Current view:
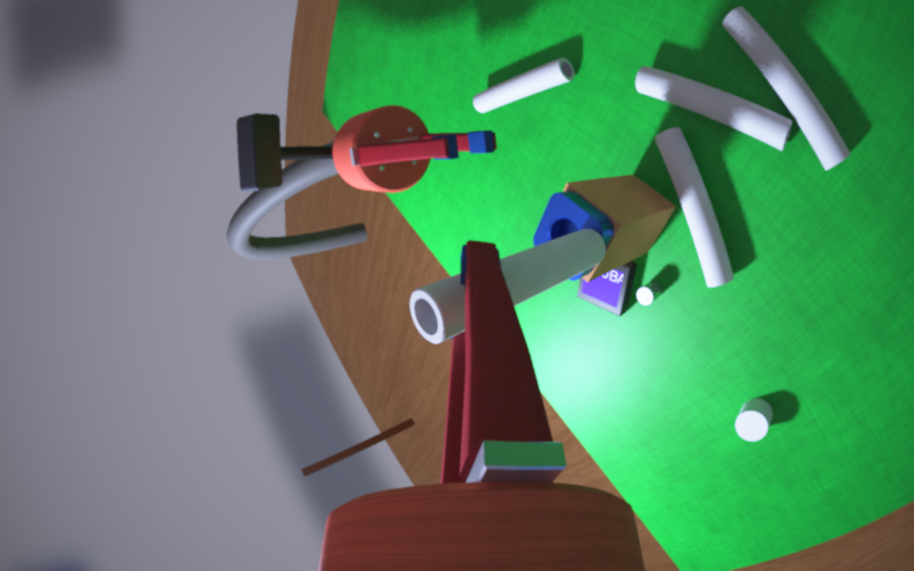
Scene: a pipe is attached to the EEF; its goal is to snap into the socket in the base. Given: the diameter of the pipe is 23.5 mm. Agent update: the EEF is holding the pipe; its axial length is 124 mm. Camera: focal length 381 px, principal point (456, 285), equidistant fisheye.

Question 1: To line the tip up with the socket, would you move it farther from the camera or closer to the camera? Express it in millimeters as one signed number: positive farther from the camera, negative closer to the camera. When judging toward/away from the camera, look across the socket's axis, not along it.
17.8
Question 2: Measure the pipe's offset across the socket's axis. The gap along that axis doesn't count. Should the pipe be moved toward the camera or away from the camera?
away from the camera
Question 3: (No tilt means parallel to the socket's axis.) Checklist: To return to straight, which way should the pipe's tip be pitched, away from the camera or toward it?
The tip should be pitched 2° toward the camera.
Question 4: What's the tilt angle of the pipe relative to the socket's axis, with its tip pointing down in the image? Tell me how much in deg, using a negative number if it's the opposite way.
-1
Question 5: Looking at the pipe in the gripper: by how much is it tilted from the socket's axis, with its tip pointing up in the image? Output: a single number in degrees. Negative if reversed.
1
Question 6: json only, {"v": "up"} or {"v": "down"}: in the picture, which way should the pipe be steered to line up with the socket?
{"v": "up"}
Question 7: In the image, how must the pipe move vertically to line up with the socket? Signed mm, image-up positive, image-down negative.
+11.5 mm
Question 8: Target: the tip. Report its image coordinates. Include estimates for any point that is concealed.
(589, 247)
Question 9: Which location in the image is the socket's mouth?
(563, 236)
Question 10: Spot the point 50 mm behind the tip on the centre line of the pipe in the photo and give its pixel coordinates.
(540, 268)
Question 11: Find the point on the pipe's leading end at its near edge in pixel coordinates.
(604, 242)
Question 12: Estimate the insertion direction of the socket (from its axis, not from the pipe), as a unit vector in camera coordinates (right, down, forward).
[0.78, -0.27, 0.56]
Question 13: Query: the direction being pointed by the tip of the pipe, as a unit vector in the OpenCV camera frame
[0.76, -0.29, 0.59]
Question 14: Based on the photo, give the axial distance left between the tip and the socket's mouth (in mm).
1.0 mm
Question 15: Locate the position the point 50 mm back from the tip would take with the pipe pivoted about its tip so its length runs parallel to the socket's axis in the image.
(537, 266)
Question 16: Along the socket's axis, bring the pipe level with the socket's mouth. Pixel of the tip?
(589, 246)
